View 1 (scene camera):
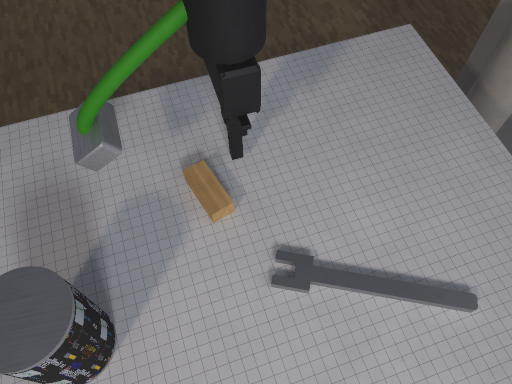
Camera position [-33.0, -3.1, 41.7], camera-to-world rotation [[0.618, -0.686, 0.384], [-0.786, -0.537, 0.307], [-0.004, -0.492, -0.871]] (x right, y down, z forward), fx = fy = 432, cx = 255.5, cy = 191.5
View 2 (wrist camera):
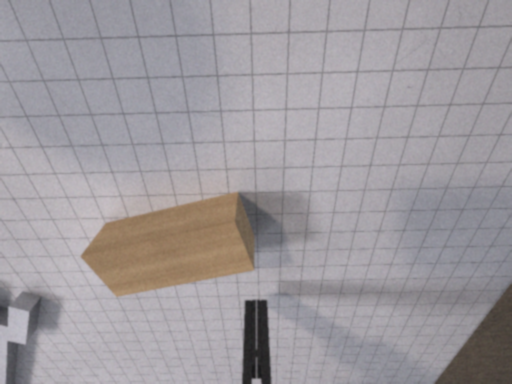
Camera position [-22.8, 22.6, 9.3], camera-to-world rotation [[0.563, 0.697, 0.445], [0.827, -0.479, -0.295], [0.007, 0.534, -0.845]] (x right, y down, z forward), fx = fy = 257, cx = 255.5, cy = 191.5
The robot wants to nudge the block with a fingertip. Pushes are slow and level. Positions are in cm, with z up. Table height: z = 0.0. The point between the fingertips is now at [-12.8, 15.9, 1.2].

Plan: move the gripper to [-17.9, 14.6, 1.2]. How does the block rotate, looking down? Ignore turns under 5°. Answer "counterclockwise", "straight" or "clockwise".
clockwise

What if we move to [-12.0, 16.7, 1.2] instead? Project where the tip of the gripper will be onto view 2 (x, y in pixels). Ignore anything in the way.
[278, 308]
